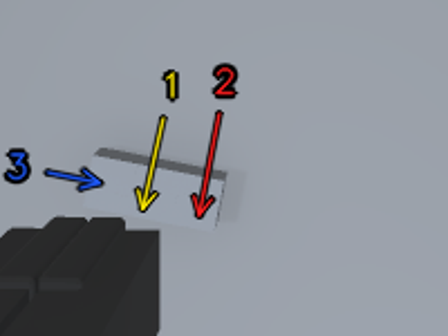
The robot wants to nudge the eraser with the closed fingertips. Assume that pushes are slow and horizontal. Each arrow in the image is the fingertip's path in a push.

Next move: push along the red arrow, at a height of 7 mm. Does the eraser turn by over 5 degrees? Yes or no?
Yes
